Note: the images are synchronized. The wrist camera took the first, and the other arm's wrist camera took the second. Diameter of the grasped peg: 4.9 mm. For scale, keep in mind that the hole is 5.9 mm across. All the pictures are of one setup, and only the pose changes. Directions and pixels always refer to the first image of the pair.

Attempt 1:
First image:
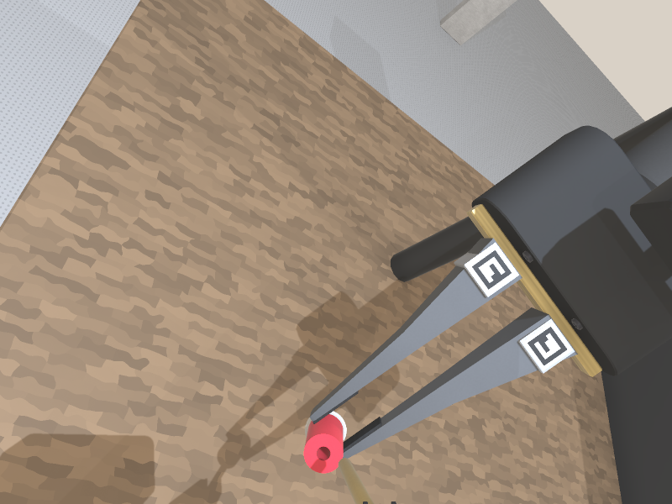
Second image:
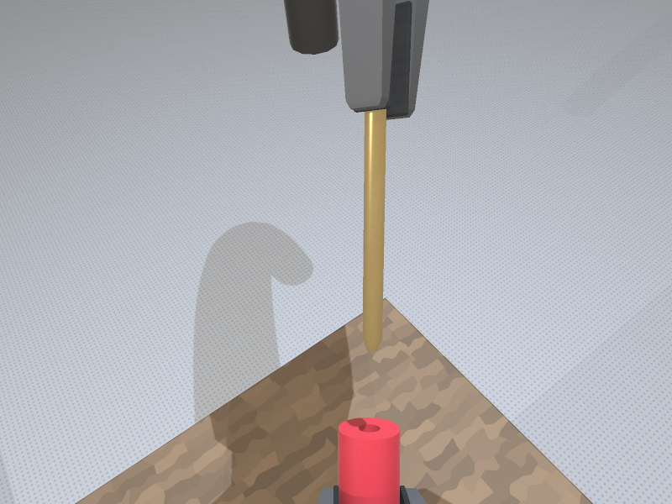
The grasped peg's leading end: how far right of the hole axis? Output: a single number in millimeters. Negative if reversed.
8.0

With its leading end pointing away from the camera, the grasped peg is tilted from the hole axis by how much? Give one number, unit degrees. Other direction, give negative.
7

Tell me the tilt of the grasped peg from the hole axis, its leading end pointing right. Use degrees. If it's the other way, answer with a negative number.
-9

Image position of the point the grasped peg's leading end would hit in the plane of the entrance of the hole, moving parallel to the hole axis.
(343, 438)

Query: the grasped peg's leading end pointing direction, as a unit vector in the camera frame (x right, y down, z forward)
[-0.14, 0.10, 0.99]

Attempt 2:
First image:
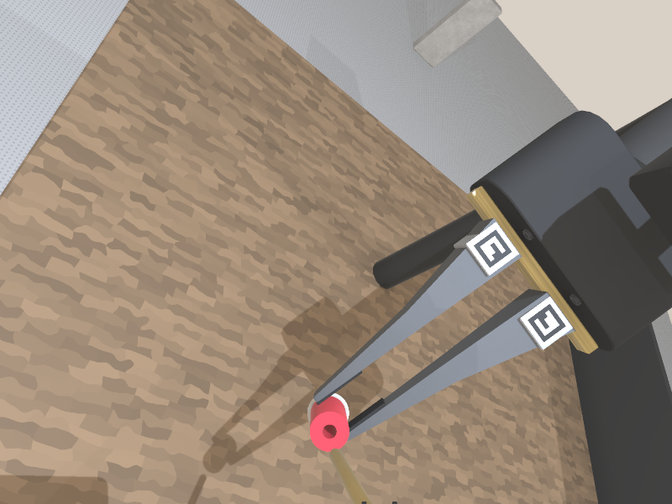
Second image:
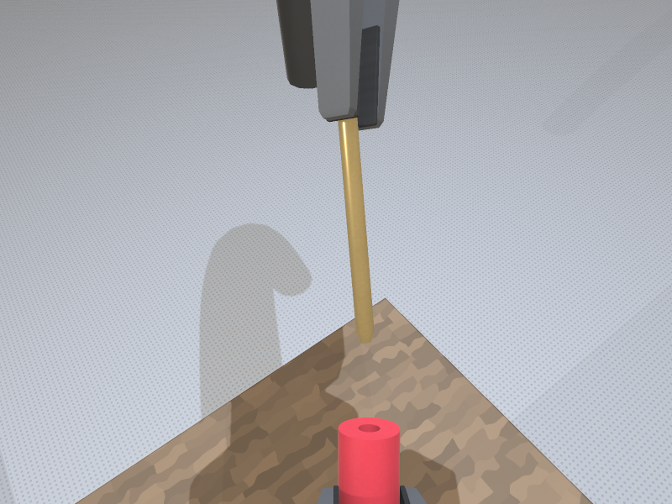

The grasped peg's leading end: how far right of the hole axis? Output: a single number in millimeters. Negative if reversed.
1.1

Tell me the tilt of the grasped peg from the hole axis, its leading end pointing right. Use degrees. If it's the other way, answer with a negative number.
-9

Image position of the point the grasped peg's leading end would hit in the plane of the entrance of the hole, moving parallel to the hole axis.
(332, 432)

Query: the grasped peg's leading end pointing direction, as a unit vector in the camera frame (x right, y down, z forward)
[-0.19, 0.03, 0.98]

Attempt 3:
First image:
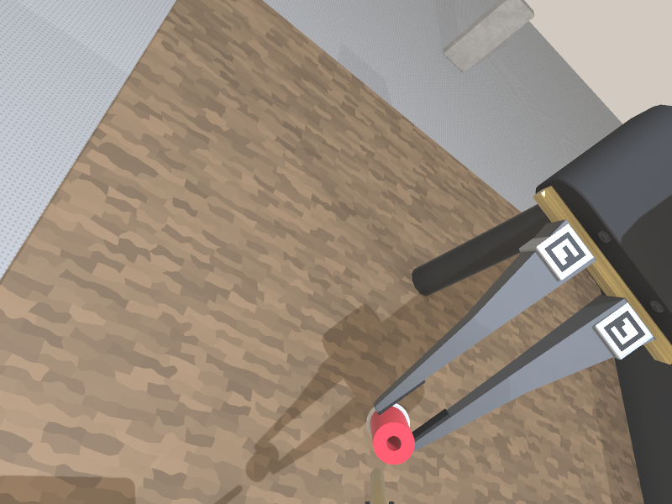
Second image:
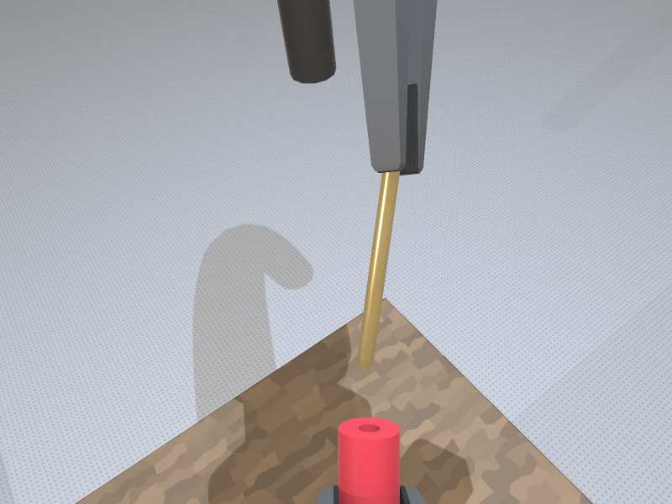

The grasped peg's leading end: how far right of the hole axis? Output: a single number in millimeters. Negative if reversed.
-8.8

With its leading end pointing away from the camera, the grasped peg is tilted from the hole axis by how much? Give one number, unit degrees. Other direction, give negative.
8

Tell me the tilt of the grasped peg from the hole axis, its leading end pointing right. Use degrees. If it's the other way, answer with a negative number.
1

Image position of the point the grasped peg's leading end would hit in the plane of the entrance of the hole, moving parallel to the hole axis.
(374, 459)

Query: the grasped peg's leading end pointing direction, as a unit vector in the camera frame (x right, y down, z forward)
[0.06, 0.17, 0.98]

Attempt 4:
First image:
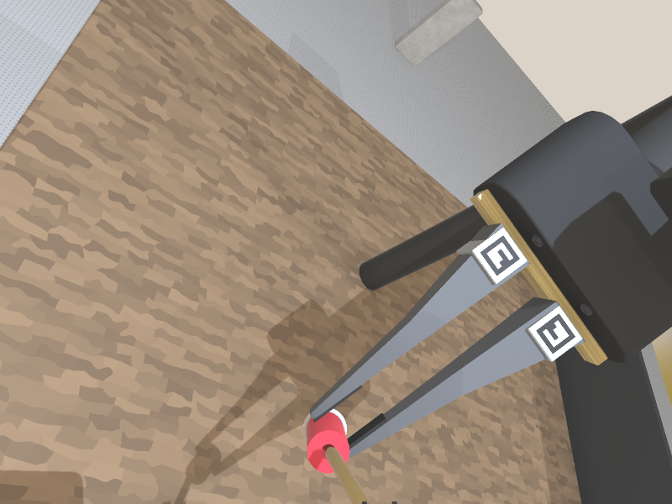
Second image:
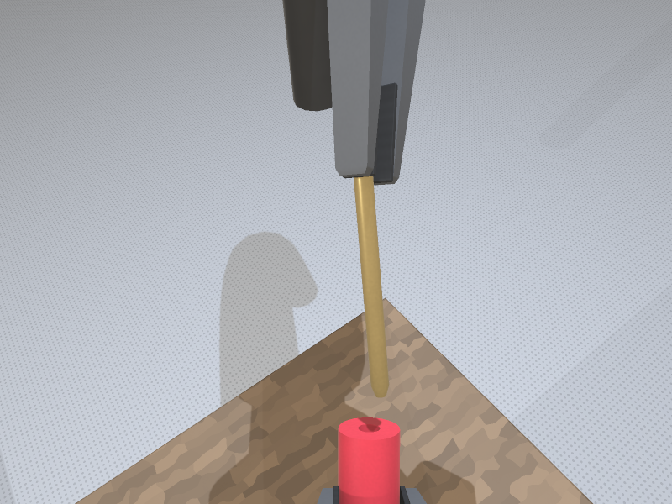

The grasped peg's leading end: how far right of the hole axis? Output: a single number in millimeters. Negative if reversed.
0.7

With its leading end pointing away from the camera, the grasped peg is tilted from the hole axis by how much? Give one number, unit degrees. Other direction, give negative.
-2

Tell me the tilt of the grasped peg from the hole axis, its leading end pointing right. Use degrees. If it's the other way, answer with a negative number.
-8

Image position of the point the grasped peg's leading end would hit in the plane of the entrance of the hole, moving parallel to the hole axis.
(328, 442)

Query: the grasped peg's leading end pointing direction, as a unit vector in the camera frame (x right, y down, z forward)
[-0.22, 0.02, 0.97]

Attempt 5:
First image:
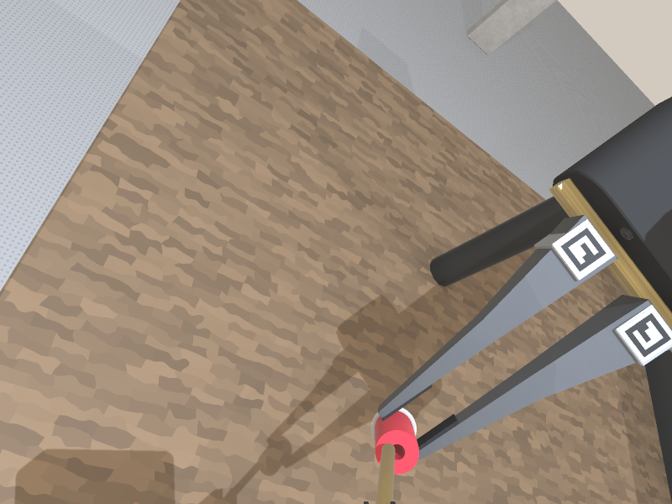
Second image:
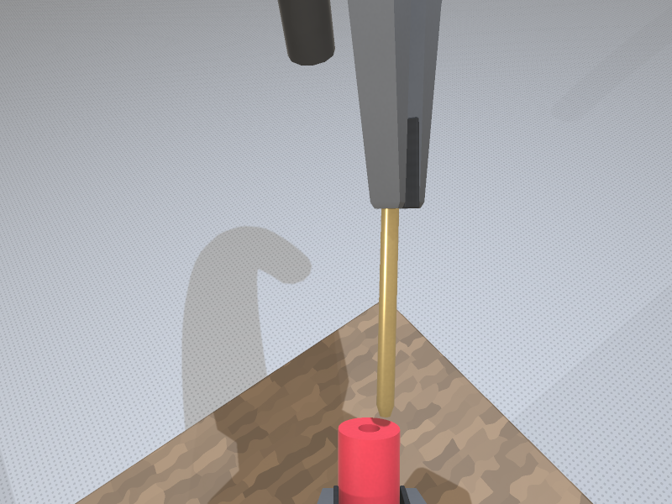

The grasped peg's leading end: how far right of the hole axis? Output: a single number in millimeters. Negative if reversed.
-2.9

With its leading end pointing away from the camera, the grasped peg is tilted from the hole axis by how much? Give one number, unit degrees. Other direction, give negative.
0

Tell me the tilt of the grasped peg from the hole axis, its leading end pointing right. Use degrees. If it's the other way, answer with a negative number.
4

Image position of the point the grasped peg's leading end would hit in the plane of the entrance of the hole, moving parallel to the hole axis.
(388, 444)

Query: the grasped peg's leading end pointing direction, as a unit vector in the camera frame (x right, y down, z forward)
[0.13, 0.00, 0.99]
